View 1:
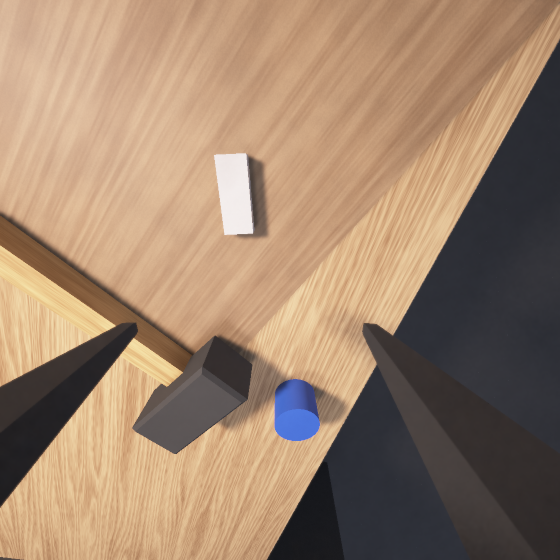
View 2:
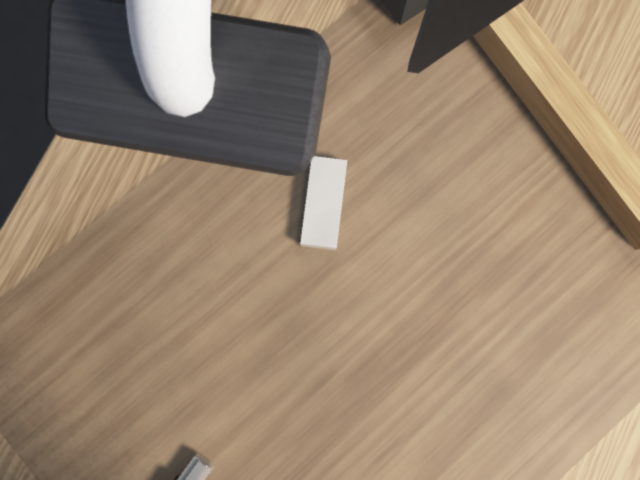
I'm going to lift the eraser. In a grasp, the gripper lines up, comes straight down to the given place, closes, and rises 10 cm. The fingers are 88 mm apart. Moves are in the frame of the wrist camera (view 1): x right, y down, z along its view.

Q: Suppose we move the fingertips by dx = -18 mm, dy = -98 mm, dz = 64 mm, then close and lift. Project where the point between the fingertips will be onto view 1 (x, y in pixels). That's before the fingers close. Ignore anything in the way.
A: (234, 158)

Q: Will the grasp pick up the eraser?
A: Yes.
